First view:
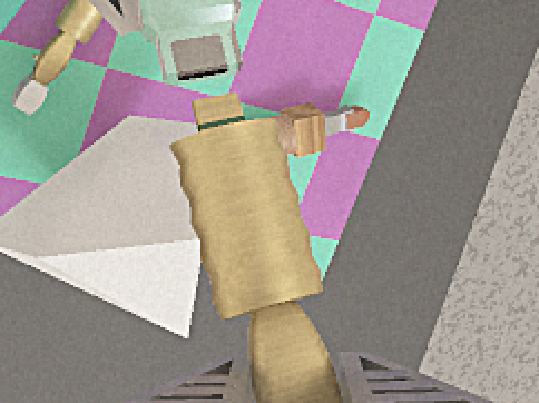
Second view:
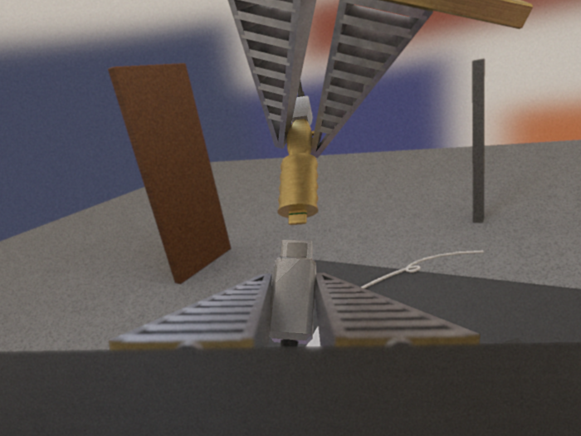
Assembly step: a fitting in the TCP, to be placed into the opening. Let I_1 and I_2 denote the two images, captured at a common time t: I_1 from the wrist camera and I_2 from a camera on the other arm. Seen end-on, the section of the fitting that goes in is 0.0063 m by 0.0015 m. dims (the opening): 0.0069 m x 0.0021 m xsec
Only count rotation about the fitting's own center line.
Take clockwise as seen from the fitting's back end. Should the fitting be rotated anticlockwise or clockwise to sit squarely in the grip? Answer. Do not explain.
Anticlockwise
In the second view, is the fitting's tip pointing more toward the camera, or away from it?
Toward
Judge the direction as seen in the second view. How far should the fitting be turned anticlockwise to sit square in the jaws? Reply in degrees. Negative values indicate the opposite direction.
-15.3
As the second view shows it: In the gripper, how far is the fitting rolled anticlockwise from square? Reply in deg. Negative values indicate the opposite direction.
15.3
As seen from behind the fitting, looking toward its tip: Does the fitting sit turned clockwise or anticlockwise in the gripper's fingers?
Clockwise
